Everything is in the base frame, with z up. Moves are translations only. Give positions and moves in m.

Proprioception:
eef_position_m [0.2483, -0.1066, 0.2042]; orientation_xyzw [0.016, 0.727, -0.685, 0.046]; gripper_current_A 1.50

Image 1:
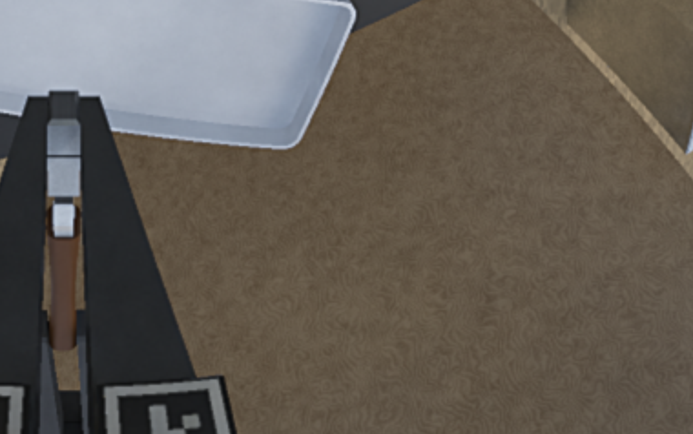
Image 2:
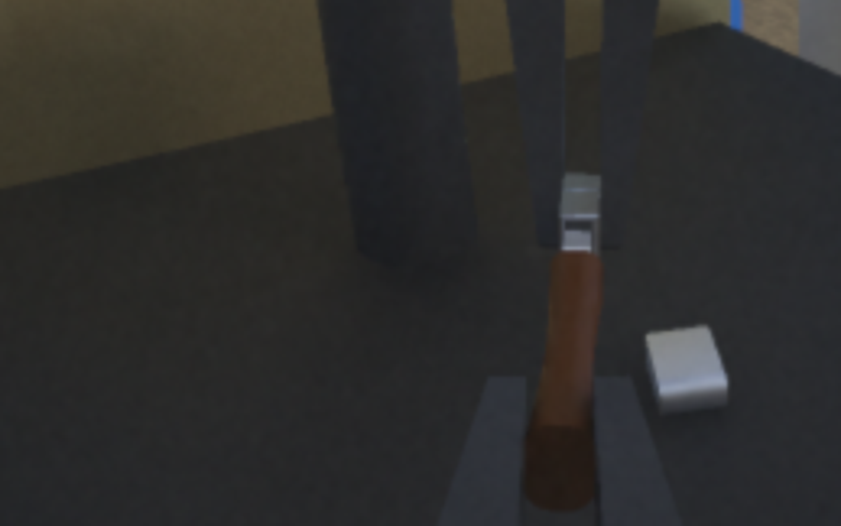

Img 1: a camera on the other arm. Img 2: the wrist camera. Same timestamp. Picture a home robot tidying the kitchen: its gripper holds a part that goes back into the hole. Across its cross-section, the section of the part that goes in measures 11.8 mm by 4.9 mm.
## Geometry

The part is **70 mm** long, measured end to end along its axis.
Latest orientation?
[0.016, 0.727, -0.685, 0.046]
